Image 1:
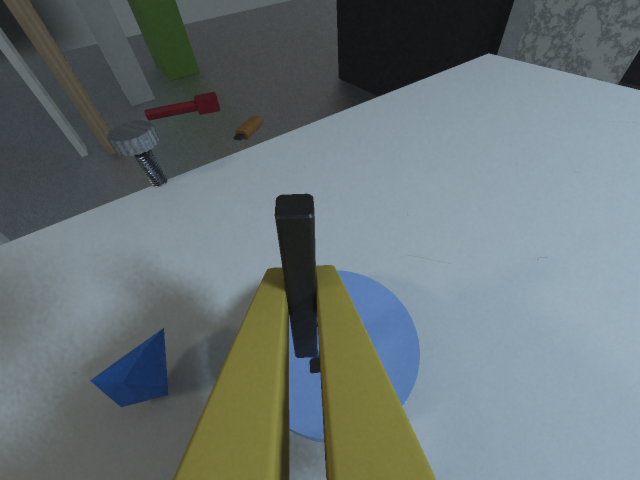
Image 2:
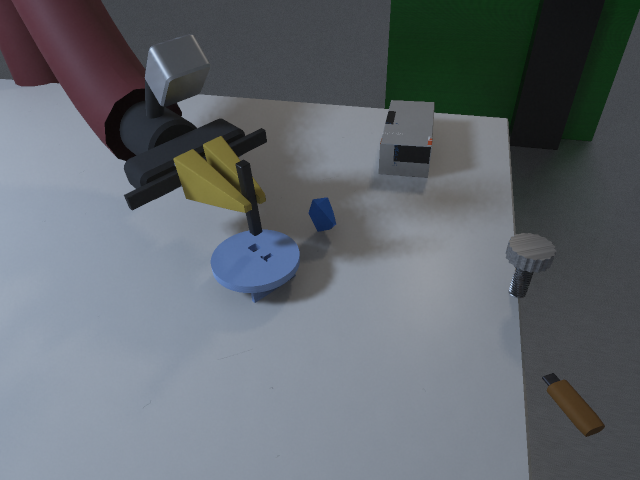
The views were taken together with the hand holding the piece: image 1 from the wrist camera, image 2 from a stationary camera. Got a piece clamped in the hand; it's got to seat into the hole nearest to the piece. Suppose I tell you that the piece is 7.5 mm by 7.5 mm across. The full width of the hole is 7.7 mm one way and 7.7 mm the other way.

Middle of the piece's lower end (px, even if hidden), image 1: (306, 347)
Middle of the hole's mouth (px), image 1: (318, 361)
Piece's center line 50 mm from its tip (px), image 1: (297, 240)
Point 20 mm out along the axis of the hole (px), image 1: (313, 337)
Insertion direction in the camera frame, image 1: [0.08, 0.67, 0.74]
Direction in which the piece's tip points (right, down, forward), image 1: [0.00, 0.71, 0.70]
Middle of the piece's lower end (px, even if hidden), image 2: (256, 232)
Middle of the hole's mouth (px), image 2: (254, 247)
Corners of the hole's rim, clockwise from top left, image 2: (247, 247), (255, 243), (261, 247), (253, 252)
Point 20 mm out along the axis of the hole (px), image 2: (251, 226)
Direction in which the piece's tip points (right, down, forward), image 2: [0.06, 0.73, 0.68]
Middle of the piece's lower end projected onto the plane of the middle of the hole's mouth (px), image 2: (258, 245)
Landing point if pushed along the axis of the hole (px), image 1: (310, 361)
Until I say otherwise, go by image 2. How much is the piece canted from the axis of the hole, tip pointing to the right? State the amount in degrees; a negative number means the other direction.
2
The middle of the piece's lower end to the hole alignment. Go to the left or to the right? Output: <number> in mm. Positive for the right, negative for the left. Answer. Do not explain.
-2.9
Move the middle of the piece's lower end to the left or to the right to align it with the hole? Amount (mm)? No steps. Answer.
Left, 2.9 mm
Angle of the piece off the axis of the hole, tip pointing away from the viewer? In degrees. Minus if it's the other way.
4
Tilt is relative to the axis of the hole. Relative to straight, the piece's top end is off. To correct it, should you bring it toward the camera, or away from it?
away
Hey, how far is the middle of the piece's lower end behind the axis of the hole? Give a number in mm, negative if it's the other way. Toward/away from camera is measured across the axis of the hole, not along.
1.4
